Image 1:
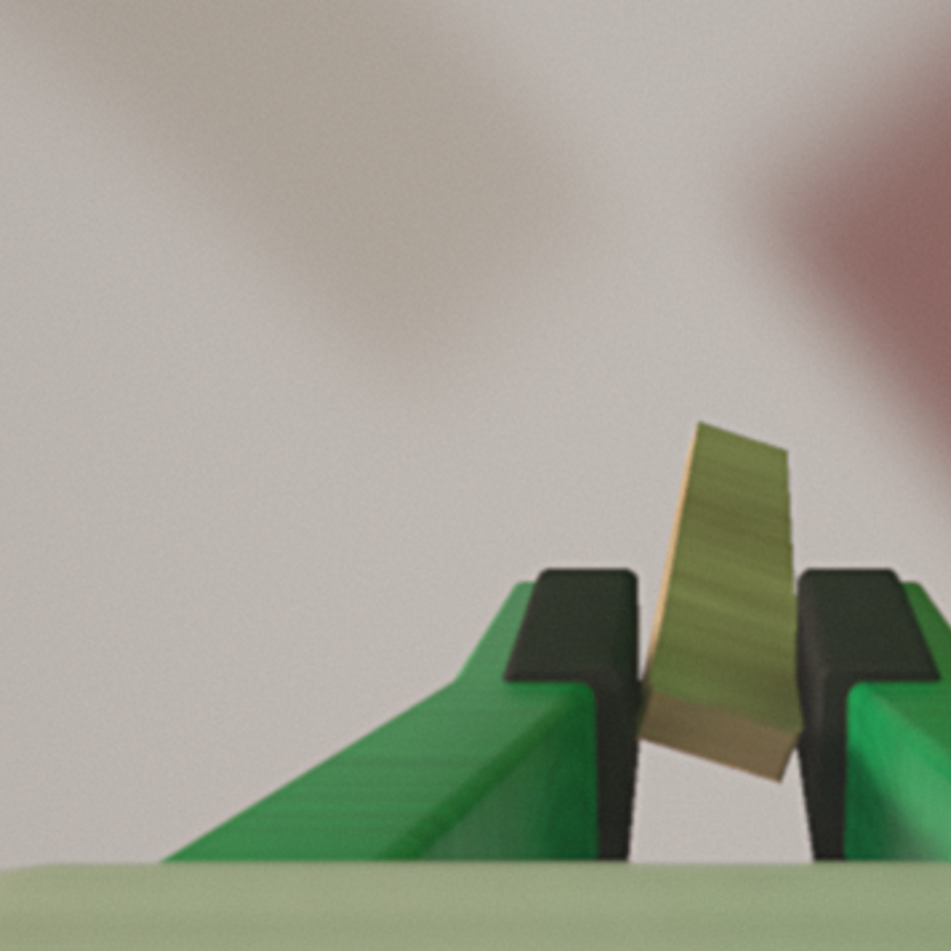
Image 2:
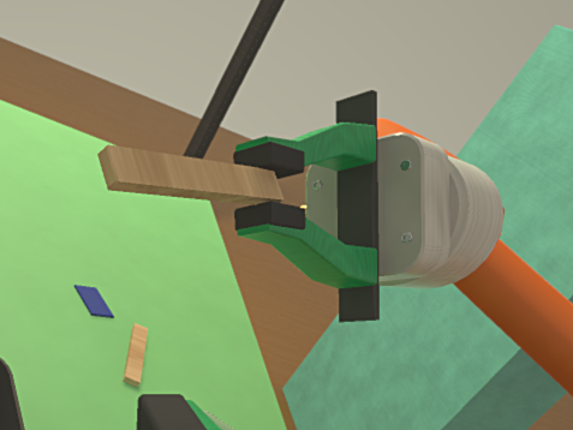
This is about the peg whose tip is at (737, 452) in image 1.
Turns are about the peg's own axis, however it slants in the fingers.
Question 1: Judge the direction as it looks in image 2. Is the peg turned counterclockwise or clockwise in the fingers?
counterclockwise
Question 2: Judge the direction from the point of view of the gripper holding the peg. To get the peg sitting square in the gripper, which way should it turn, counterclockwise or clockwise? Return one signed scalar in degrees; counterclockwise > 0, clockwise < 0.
18
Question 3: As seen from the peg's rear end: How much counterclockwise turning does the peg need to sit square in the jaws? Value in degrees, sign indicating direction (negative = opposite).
18
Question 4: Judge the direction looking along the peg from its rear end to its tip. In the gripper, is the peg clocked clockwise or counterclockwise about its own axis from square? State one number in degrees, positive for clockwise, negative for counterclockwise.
18
